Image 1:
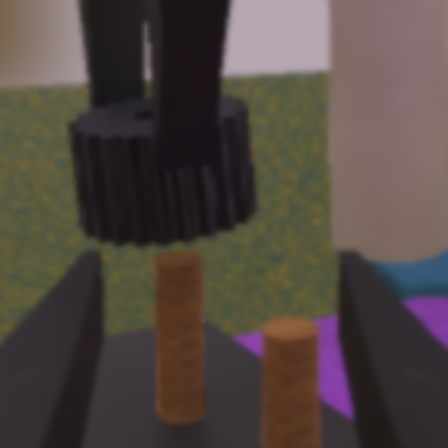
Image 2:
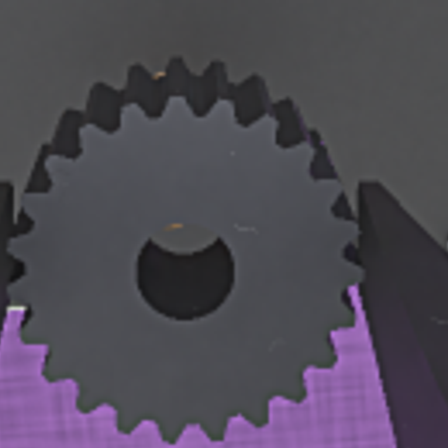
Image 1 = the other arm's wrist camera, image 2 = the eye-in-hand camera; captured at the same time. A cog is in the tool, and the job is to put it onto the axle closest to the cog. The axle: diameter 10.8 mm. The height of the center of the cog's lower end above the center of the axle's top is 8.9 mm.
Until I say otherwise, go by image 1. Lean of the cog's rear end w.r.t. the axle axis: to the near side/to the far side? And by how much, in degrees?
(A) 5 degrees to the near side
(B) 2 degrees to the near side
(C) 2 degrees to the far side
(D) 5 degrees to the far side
B
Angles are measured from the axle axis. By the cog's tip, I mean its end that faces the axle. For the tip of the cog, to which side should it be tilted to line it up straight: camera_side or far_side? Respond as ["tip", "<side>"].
["tip", "camera_side"]
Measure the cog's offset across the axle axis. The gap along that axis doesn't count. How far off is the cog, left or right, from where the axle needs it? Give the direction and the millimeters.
1.7 mm left
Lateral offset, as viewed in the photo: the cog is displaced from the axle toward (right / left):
Left
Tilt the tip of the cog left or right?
Left
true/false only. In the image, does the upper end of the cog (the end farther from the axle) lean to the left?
true
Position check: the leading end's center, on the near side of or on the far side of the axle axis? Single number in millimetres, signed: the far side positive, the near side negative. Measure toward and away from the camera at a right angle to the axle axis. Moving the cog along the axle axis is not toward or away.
2.2
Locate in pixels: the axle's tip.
(178, 258)
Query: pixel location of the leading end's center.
(170, 216)
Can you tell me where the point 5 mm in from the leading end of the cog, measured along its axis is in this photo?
(167, 195)
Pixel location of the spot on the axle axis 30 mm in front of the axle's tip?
(176, 125)
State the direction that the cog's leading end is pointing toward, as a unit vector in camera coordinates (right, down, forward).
[0.11, 0.98, 0.17]
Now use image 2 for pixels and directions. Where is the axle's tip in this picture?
(163, 191)
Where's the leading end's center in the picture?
(183, 211)
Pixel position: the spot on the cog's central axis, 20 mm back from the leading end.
(184, 261)
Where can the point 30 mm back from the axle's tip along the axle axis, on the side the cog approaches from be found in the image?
(159, 289)
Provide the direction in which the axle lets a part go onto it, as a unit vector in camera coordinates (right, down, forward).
[0.00, -0.19, 0.98]
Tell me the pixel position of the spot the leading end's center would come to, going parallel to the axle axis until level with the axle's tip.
(183, 185)
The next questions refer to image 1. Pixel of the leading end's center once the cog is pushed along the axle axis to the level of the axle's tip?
(170, 255)
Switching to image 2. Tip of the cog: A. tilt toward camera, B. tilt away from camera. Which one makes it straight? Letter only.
A
